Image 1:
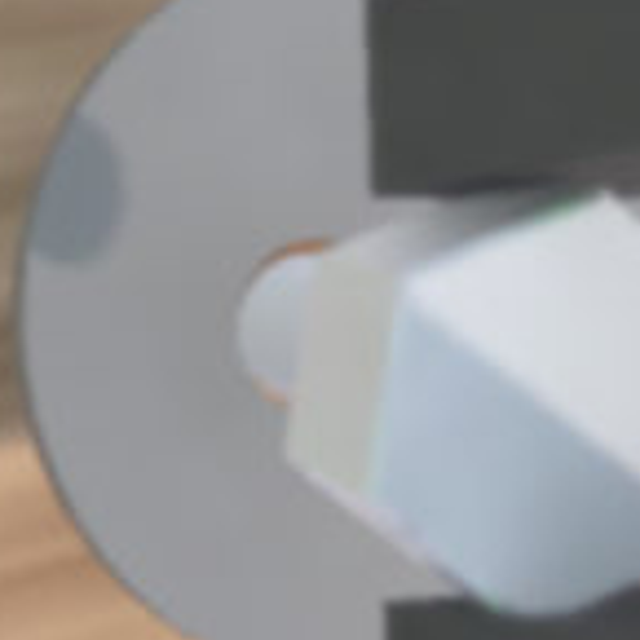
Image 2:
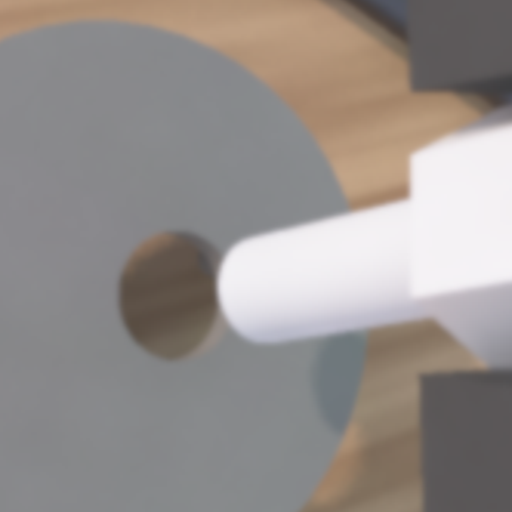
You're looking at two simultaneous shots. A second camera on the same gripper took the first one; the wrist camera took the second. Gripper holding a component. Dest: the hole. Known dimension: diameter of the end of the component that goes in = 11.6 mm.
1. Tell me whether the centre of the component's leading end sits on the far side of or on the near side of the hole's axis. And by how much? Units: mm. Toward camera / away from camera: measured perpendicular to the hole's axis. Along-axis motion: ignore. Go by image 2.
5 mm to the far side
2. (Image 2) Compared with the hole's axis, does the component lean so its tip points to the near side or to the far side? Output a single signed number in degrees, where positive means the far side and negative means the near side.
-7
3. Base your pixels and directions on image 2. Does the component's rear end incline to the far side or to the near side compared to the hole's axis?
Far side
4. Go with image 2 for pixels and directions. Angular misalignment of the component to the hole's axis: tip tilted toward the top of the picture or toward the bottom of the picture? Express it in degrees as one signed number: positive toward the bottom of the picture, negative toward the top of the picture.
4
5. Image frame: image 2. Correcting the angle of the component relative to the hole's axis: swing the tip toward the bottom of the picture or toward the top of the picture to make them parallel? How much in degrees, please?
4 deg up
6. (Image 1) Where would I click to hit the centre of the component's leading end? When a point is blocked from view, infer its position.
(307, 327)
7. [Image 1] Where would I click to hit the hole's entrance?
(318, 325)
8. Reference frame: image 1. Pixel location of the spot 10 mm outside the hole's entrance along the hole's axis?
(366, 327)
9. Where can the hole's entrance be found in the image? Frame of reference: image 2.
(177, 295)
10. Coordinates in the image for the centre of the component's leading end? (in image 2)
(262, 290)
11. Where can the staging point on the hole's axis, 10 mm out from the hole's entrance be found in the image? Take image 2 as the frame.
(219, 291)
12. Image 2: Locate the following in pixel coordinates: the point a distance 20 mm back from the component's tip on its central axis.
(381, 266)
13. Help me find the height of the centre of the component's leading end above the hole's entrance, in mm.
10
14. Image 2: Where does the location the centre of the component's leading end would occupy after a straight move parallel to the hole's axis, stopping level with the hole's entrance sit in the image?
(218, 294)
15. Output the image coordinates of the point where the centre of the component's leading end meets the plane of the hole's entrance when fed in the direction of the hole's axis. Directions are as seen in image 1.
(260, 325)
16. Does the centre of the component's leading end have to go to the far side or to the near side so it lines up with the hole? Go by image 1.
Far side
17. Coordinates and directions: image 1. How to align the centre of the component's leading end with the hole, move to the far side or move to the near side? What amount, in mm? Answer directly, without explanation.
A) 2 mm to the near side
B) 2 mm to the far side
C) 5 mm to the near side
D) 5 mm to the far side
D
